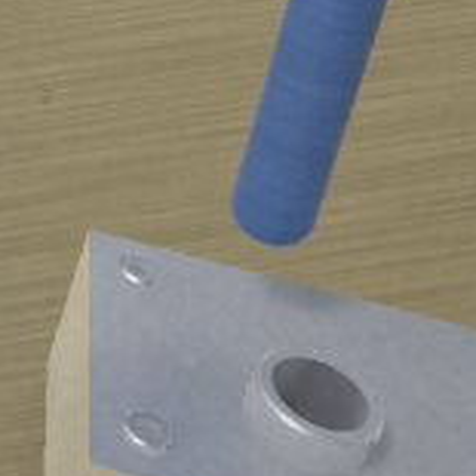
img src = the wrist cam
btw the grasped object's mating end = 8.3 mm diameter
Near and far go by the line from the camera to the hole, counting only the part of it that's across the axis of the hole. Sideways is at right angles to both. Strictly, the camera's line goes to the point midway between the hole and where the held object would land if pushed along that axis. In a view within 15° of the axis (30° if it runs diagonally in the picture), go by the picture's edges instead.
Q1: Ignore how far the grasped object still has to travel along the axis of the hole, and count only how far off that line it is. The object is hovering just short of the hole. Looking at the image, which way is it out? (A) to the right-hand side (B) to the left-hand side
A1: B
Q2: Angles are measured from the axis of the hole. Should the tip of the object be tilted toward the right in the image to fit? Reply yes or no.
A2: no
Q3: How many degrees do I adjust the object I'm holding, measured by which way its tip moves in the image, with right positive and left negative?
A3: -4°
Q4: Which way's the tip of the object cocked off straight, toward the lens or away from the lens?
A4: Toward
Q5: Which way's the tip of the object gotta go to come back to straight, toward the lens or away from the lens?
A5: Away
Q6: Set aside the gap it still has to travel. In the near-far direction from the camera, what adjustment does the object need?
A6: Move it nearer the camera.
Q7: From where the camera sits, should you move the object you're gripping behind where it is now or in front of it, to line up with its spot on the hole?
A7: In front
